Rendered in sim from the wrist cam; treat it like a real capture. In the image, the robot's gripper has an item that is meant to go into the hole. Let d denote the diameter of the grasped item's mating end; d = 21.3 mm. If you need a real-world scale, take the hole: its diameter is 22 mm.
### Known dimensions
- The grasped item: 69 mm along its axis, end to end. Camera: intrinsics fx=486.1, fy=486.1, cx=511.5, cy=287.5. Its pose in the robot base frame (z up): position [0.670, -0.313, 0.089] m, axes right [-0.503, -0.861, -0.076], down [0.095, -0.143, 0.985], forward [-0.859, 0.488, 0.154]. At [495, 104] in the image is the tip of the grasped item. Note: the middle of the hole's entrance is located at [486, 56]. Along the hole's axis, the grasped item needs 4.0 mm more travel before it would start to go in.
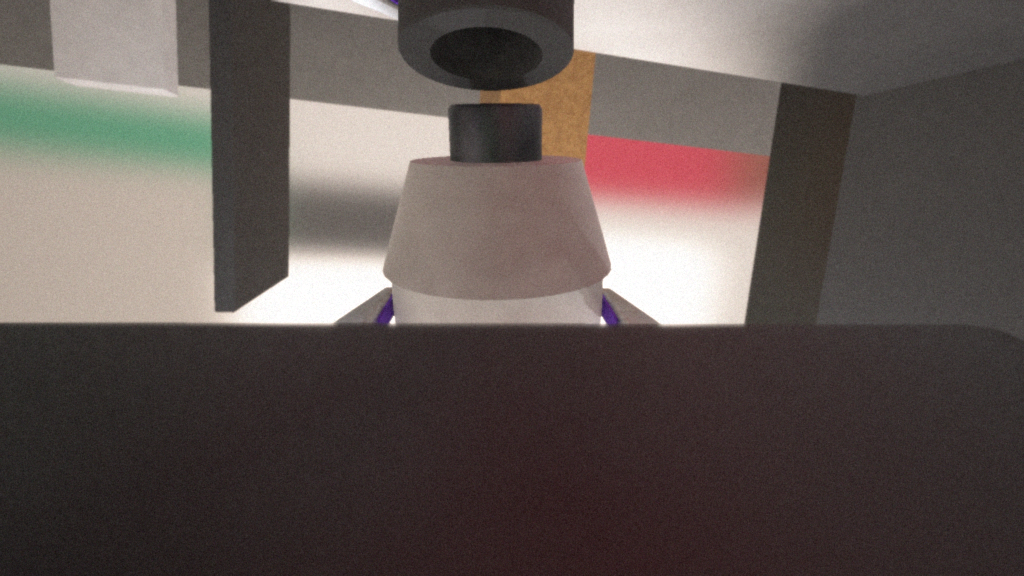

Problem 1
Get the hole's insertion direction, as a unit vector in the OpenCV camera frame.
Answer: [0.00, -1.00, 0.00]
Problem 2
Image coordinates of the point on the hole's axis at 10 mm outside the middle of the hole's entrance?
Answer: [486, 107]
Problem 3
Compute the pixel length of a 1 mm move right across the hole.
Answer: 5.1
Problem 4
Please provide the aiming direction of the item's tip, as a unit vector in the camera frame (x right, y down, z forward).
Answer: [-0.01, -0.95, -0.32]
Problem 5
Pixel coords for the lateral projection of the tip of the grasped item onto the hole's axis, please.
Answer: [486, 77]
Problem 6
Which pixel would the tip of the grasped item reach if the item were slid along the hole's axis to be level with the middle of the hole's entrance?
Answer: [495, 87]
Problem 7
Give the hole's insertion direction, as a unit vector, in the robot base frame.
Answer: [-0.10, 0.14, -0.99]
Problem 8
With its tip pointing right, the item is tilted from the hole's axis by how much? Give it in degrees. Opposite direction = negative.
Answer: -1
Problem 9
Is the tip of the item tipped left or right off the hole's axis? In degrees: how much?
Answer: left, 1°
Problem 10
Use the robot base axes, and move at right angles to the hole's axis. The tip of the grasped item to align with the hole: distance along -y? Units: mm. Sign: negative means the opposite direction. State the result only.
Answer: 6
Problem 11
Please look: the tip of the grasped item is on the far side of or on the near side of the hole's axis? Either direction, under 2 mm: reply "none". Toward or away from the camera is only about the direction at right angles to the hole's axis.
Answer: far side
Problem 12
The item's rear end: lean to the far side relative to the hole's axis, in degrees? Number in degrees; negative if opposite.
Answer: 18
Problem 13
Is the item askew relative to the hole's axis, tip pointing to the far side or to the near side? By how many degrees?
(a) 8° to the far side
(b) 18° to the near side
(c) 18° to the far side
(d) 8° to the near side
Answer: b
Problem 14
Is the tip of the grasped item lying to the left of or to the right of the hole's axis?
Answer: right
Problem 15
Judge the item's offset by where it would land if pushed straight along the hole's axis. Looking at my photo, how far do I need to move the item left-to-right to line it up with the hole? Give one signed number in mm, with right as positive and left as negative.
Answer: -2 mm
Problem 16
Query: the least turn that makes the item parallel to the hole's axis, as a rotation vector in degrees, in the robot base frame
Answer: [9, 16, 1]
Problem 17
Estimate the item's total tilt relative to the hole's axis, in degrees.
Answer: 18°
